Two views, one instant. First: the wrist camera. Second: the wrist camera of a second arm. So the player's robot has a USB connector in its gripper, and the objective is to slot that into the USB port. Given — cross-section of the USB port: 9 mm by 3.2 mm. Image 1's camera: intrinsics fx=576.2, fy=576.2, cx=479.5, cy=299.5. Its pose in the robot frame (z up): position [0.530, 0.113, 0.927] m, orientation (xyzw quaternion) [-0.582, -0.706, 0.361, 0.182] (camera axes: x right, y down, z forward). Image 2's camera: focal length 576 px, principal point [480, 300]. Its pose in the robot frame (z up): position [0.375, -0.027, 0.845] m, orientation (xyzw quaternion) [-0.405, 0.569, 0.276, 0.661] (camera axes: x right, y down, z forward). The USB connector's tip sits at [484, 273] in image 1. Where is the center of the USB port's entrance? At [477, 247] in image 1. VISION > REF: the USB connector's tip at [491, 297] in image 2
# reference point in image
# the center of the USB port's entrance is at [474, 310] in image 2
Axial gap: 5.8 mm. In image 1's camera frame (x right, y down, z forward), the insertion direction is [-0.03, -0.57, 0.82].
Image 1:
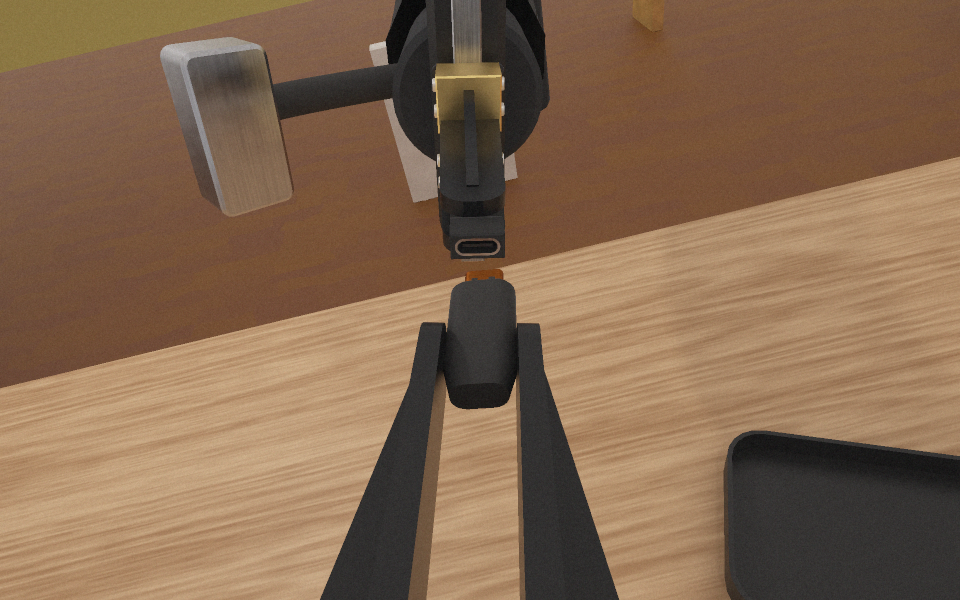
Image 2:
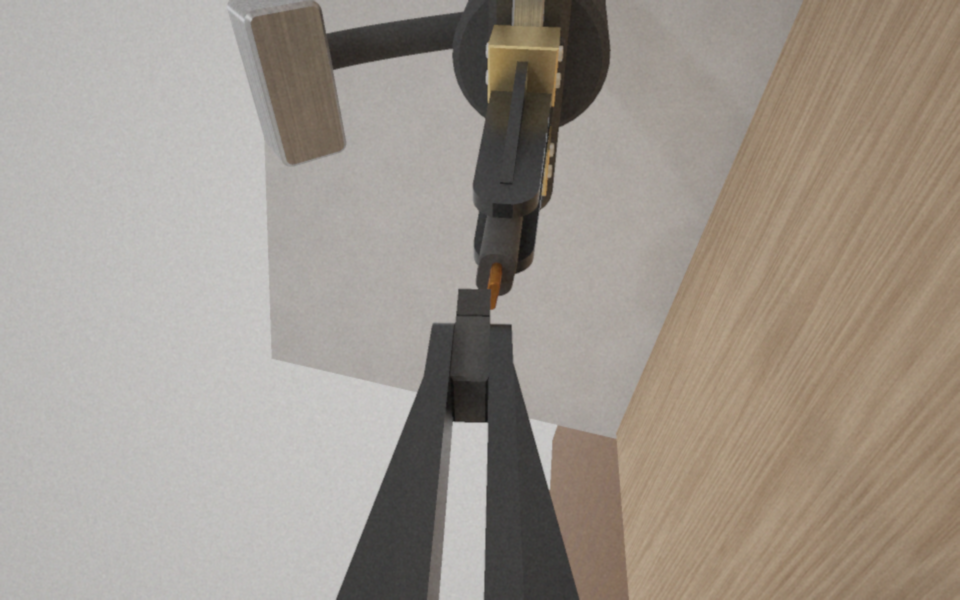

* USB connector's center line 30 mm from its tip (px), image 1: [479, 377]
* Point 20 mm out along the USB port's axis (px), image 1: [480, 298]
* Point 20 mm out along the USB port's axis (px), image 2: [477, 253]
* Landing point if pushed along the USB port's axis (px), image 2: [491, 315]
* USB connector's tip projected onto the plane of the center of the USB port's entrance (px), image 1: [483, 260]
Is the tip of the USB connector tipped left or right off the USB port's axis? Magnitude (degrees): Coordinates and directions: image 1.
Right, 3.8°
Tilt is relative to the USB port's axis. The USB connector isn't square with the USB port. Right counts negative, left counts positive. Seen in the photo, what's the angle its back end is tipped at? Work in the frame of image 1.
3.8°
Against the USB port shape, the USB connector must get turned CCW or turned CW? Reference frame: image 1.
CW
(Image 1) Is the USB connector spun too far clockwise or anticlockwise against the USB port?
anticlockwise
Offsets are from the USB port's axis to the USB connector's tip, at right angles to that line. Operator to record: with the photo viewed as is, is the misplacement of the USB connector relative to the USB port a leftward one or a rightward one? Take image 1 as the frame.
Rightward
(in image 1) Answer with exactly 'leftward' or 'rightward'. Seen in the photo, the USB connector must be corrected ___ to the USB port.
leftward
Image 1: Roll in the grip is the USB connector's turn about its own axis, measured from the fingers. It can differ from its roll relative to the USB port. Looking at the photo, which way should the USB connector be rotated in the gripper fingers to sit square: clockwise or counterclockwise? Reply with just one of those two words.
clockwise
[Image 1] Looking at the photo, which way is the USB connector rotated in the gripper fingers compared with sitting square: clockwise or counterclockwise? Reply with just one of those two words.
counterclockwise
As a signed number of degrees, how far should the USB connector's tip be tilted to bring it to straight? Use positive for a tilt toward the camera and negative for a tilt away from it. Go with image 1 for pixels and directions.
-5.3°
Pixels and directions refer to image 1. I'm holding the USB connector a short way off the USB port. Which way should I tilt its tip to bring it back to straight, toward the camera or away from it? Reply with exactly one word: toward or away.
away
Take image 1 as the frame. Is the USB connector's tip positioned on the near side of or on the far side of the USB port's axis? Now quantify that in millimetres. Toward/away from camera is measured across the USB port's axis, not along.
Far side, 3.5 mm
